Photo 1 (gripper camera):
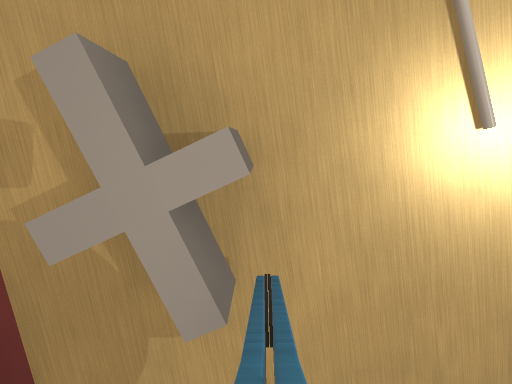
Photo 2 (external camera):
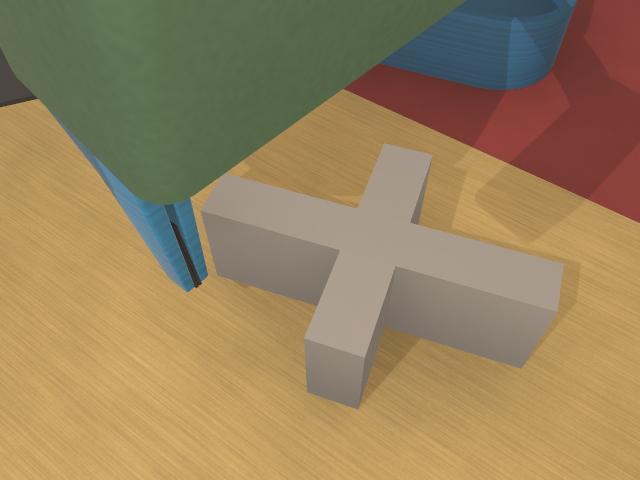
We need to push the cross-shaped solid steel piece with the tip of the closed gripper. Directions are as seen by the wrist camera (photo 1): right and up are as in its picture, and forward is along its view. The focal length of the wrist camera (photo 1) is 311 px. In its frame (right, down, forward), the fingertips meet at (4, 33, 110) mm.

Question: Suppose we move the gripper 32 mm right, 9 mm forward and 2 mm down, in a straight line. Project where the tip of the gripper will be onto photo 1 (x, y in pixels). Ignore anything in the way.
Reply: (351, 284)

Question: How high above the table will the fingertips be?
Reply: 13 mm

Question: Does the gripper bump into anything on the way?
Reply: No.

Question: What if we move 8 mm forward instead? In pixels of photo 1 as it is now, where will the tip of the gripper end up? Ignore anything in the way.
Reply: (266, 278)

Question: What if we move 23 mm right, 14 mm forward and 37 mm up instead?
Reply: (324, 180)

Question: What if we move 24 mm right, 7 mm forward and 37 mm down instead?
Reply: (330, 376)

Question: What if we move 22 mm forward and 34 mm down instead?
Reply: (265, 349)
